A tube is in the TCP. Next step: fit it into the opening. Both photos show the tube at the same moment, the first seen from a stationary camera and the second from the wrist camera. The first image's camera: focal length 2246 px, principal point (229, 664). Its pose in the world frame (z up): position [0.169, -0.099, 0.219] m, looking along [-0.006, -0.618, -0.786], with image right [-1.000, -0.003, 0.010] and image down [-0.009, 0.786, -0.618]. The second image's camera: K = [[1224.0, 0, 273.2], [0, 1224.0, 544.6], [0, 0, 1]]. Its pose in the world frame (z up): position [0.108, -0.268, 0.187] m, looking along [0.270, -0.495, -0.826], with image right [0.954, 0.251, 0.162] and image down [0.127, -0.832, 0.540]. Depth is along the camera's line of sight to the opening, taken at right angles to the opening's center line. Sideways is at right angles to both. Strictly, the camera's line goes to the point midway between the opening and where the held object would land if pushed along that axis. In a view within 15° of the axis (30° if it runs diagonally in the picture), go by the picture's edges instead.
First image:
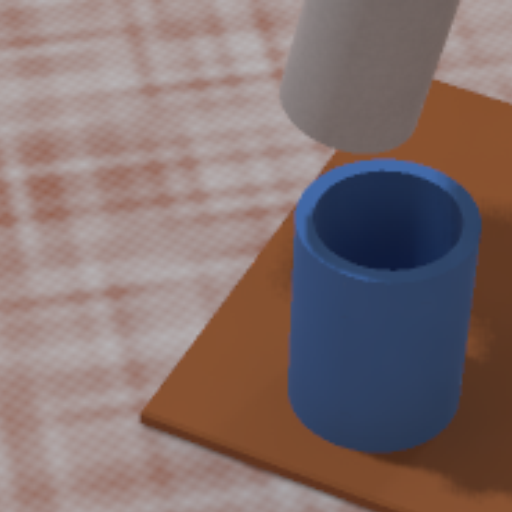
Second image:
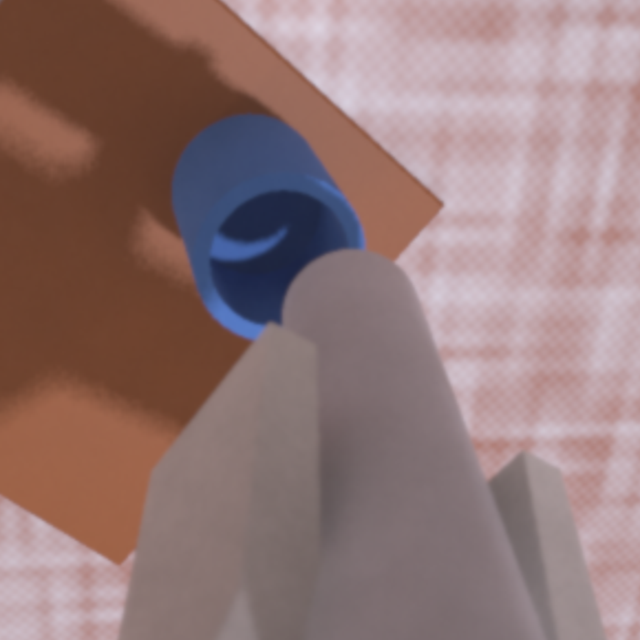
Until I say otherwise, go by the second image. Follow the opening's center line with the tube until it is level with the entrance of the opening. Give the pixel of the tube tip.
(322, 266)
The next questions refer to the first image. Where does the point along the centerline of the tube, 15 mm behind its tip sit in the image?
(380, 3)
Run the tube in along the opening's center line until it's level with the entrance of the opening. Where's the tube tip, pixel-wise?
(341, 221)
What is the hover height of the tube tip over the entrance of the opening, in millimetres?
18.1 mm
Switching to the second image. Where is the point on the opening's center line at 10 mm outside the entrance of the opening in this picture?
(293, 287)
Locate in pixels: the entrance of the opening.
(280, 260)
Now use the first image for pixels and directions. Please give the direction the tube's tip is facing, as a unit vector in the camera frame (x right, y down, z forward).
[-0.20, 0.56, 0.81]
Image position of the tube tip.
(348, 103)
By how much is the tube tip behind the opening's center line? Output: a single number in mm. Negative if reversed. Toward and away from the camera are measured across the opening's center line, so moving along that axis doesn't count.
-0.9
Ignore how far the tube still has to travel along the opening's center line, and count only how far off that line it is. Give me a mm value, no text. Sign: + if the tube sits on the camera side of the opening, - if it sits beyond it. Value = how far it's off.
0.9
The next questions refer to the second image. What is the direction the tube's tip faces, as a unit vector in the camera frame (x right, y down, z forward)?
[0.00, -0.45, 0.89]
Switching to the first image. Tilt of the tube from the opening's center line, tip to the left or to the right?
Left
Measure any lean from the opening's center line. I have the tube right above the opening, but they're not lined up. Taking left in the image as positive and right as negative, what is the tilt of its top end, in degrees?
-11°
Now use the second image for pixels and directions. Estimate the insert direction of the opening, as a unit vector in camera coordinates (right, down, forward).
[-0.16, -0.54, 0.83]
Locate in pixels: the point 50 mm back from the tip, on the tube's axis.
(381, 486)
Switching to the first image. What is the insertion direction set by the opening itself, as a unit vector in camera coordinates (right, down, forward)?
[-0.01, 0.62, 0.79]
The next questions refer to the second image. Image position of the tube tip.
(351, 318)
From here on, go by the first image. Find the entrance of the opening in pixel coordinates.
(388, 219)
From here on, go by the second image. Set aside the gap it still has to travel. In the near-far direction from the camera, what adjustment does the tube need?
Move it nearer the camera.
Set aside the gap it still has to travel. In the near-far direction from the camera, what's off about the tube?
It's too far from the camera.
